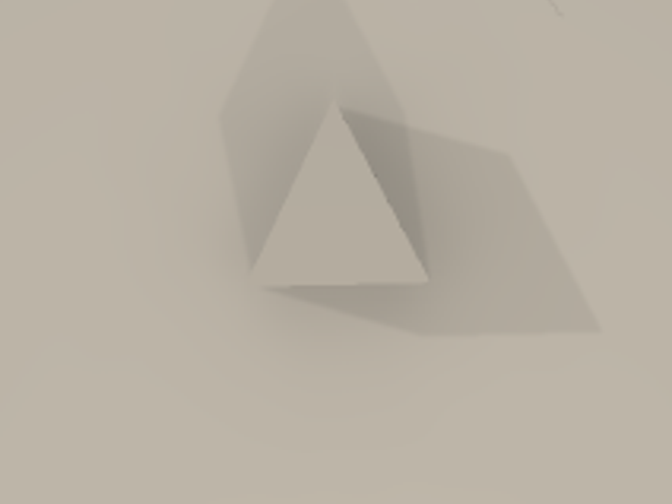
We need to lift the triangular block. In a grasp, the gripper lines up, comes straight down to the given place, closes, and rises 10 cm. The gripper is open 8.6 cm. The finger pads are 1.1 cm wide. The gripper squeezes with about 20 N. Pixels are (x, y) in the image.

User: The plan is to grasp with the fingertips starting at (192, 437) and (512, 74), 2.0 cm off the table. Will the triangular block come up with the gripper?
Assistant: No
